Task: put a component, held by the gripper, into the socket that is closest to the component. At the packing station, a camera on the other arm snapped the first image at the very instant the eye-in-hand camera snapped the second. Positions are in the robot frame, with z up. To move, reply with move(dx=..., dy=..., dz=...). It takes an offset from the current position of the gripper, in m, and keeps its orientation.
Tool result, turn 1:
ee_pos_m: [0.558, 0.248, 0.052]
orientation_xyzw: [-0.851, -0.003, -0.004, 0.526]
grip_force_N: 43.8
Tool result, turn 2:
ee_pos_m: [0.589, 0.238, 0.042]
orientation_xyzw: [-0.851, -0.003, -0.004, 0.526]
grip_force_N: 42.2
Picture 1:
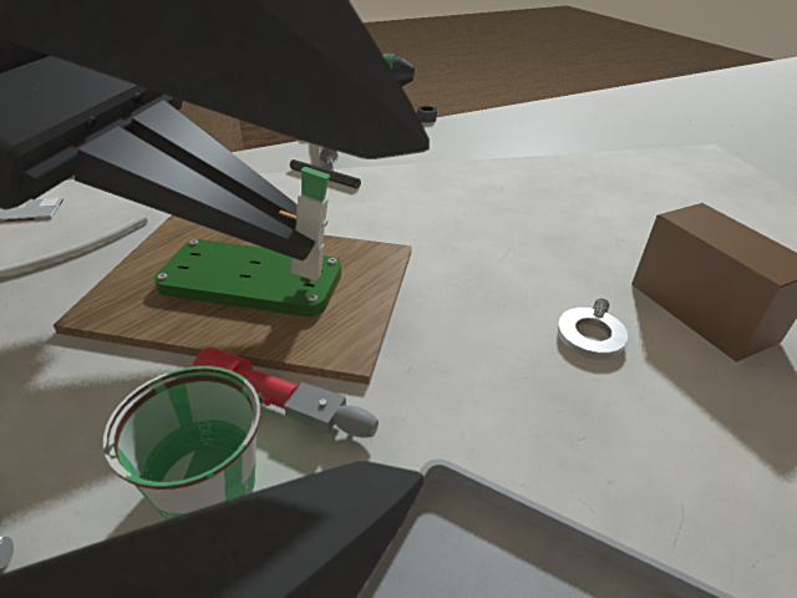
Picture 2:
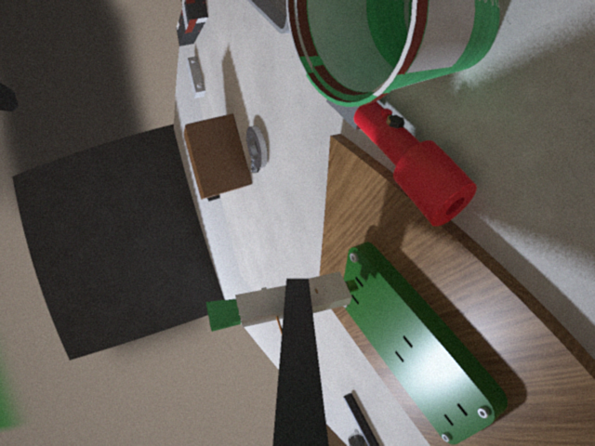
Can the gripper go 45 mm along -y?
move(dx=0.000, dy=-0.045, dz=0.000)
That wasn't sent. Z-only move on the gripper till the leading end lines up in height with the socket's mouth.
move(dx=0.000, dy=0.000, dz=-0.003)
